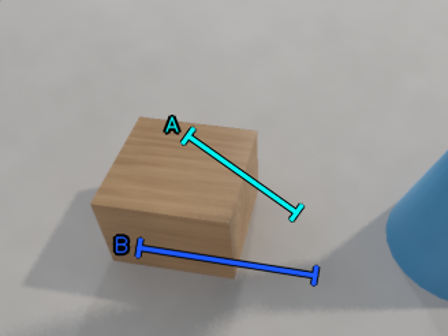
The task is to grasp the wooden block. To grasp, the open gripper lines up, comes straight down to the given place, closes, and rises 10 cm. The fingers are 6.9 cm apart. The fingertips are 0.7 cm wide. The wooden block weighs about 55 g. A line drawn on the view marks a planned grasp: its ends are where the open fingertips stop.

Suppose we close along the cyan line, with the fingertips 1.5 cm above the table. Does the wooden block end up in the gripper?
No.
